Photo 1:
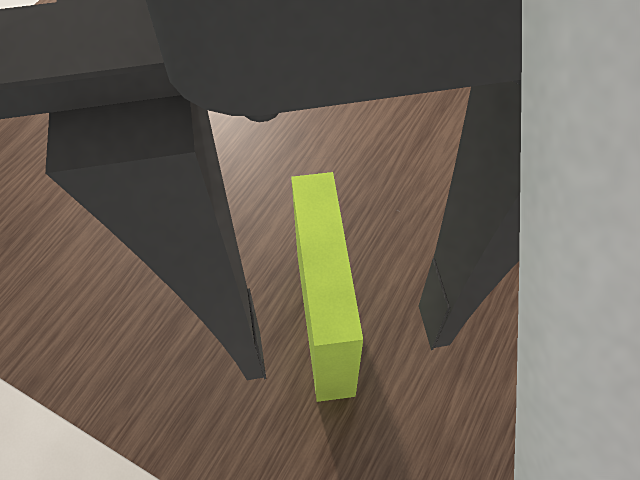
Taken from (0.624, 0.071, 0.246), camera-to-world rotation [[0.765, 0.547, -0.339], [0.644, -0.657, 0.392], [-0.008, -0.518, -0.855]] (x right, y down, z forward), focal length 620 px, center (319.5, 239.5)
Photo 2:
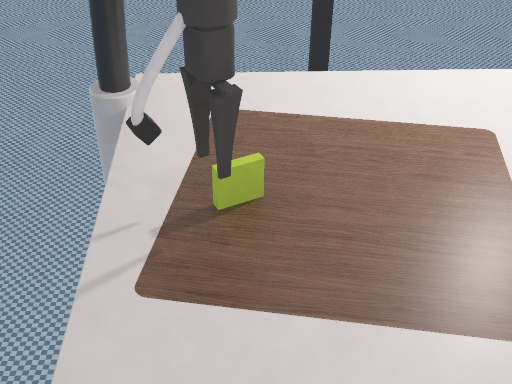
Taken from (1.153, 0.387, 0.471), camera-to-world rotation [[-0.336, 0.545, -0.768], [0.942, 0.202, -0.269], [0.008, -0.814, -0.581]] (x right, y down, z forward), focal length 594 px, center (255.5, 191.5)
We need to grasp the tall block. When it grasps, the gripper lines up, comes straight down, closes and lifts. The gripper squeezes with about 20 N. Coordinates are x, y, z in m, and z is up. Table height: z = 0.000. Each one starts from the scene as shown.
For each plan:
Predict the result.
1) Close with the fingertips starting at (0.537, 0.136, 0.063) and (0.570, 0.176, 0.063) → The fingers miss it, and close on air.
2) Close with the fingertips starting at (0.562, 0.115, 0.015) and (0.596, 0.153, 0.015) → It's held firmly, and lifts cleanly.
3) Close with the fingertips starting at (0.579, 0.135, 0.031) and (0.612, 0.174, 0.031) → A finger hits the tall block on the way in.
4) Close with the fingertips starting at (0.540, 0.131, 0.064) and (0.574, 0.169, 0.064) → The fingers miss it, and close on air.
